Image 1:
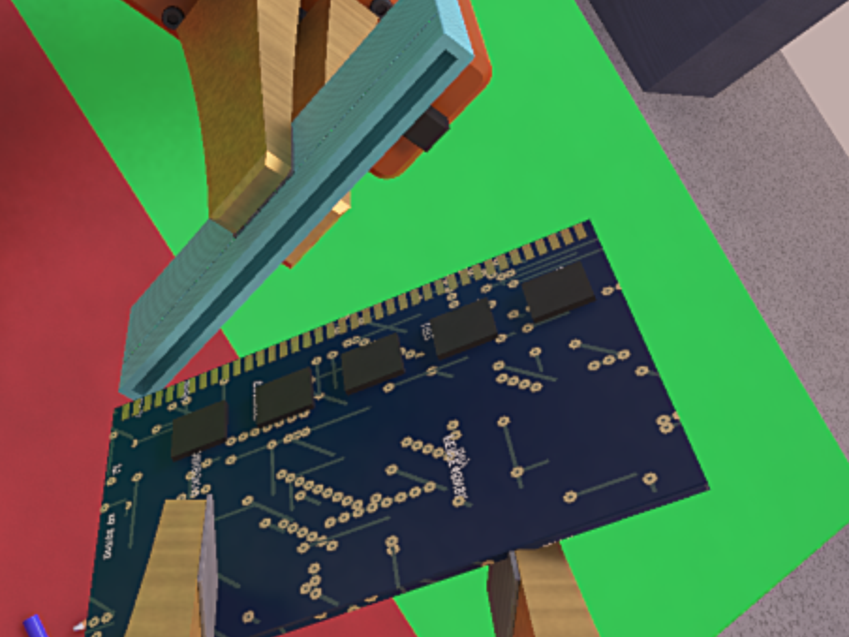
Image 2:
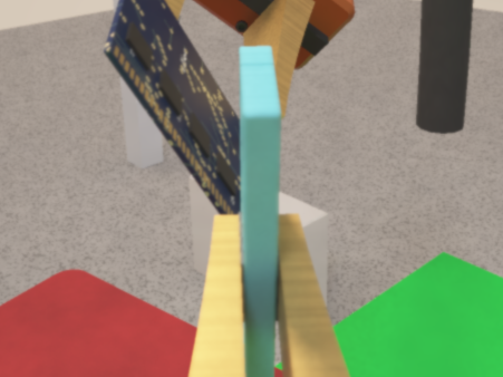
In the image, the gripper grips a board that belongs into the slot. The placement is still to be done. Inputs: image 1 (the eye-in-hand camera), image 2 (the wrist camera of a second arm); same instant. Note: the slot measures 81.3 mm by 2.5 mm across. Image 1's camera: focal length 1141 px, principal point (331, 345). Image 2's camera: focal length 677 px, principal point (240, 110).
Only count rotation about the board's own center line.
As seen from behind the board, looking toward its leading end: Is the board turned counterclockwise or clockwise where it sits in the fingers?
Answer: counterclockwise
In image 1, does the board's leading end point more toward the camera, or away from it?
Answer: away
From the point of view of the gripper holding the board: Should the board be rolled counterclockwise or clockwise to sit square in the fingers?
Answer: clockwise
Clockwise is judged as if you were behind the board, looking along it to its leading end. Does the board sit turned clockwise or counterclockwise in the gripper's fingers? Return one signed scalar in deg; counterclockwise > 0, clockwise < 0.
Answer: 25
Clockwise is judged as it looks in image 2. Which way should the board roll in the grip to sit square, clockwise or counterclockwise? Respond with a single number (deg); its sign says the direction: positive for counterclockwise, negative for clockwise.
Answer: 25
